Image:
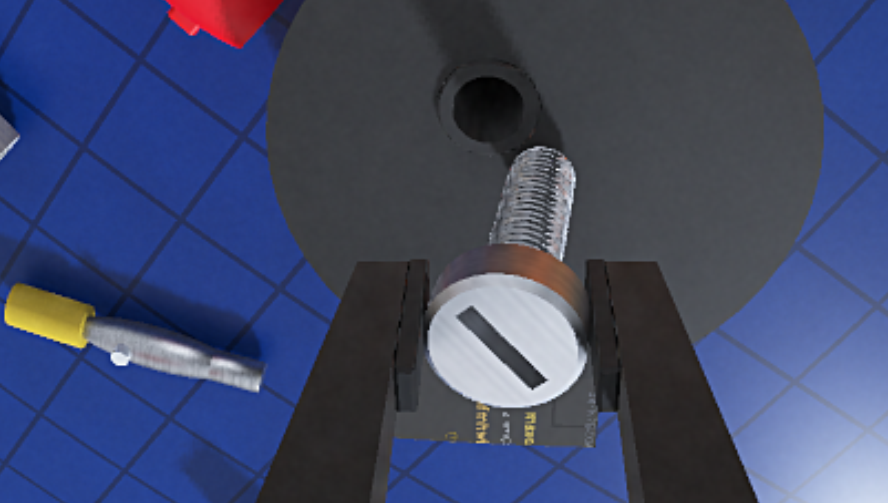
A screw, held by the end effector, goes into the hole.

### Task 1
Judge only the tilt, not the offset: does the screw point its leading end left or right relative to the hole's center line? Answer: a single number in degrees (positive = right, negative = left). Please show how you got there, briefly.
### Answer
Leading end at [542, 175]
30 mm back along its center line: [517, 285]
If it were straight, that would be at [540, 286]
The difference has a component of 22.8 px left
At about 8.16 px/mm, that's 22.8 / 8.16 = 2.8 mm
Its tail end leans asin(2.8 / 30) = 5° that way, so its leading end points right
So: 5
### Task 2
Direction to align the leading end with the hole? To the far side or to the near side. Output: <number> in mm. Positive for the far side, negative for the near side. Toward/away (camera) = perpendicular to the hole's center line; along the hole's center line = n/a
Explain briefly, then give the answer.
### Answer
Leading end at [542, 175], hole at [488, 110]
Gap along the axis ≈ 0.7 mm
Pushed straight in, it lands at [542, 173]
Its miss has a component of 58.8 px to the far side
Scale that way ≈ 6.14 px/mm
Offset = 58.8 / 6.14 = 9.6 mm
So: -9.6
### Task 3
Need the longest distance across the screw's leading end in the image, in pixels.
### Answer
65 px
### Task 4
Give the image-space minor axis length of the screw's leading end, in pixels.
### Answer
57 px
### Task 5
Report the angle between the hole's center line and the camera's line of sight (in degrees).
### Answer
24°
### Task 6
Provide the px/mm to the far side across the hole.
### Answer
6.3
